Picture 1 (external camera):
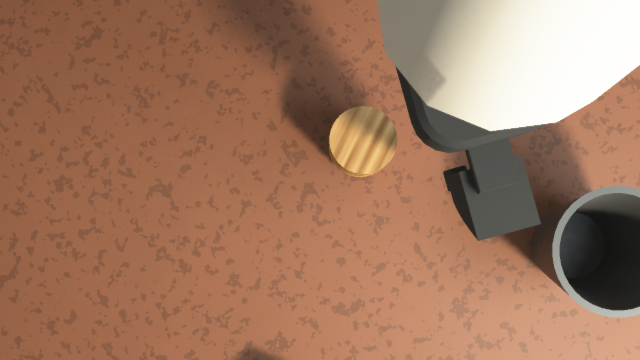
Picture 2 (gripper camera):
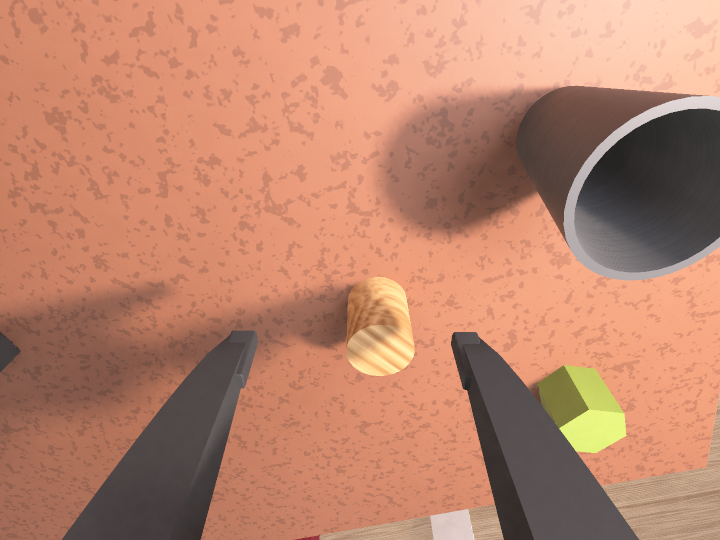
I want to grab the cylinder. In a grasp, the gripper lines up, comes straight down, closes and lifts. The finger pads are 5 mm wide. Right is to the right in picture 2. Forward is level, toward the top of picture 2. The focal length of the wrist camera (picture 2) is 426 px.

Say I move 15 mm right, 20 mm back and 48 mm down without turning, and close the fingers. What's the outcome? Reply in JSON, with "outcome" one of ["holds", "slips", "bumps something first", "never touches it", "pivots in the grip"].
{"outcome": "slips"}

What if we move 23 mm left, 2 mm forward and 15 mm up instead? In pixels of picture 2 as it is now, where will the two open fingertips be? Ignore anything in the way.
(191, 358) and (401, 359)

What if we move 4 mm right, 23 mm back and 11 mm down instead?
(277, 358) and (450, 359)
